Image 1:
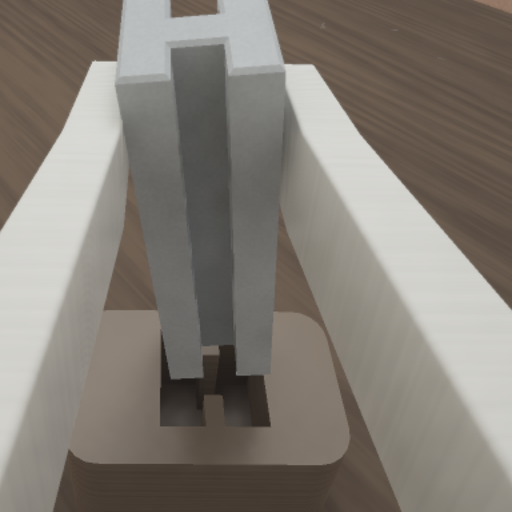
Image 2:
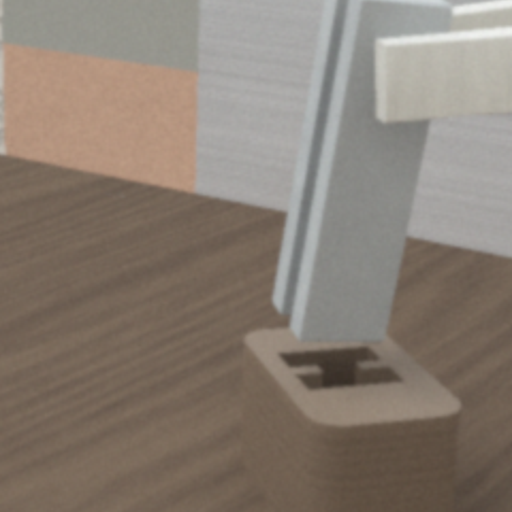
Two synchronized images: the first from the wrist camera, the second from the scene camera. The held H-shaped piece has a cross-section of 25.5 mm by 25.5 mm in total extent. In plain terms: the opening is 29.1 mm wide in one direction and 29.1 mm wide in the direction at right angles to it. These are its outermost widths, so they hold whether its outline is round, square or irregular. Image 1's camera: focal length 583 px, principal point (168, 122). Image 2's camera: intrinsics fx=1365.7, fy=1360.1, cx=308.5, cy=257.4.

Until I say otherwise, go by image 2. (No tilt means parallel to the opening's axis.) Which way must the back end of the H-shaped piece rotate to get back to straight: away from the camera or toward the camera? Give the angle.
Away from the camera, 4°
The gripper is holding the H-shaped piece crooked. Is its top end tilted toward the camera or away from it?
toward
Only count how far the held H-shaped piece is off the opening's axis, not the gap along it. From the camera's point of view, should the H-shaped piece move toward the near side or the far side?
Toward the far side.
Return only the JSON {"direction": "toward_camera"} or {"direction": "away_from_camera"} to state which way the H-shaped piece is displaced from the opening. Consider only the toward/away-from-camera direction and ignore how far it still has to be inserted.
{"direction": "toward_camera"}
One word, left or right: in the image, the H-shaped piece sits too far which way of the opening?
left
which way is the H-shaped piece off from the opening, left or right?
left
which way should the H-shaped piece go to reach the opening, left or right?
right
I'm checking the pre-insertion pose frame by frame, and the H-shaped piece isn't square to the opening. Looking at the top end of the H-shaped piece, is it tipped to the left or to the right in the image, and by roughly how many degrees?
To the right, about 7°
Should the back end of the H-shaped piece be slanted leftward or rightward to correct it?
It should be slanted leftward.
